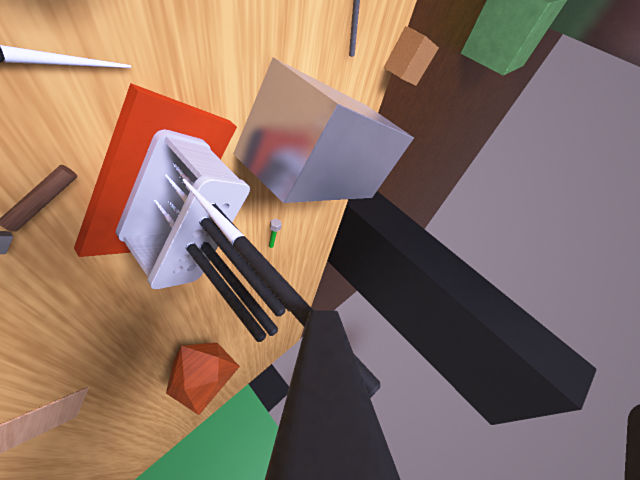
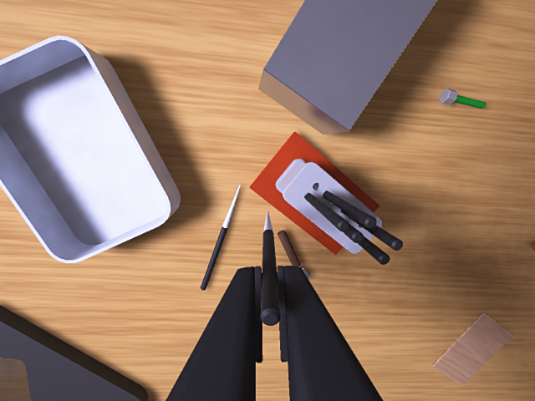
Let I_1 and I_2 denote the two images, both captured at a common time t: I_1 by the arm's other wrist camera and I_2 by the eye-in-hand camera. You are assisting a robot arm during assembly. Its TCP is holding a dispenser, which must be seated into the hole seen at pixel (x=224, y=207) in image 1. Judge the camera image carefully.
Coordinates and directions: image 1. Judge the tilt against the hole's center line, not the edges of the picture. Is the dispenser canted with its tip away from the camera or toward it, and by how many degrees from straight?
Tip away from the camera, 5°
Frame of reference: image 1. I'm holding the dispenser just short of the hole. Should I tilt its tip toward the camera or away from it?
Toward the camera.
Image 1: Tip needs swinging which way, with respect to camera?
Toward the camera.
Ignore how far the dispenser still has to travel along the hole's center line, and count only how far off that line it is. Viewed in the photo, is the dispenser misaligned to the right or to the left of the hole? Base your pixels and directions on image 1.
Left
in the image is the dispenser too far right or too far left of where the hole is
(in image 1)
too far left
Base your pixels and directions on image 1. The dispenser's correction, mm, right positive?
6.0 mm
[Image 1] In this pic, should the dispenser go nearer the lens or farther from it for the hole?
Farther
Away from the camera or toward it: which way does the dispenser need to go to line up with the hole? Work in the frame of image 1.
away
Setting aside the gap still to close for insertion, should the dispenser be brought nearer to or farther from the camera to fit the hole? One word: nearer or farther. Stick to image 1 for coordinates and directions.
farther
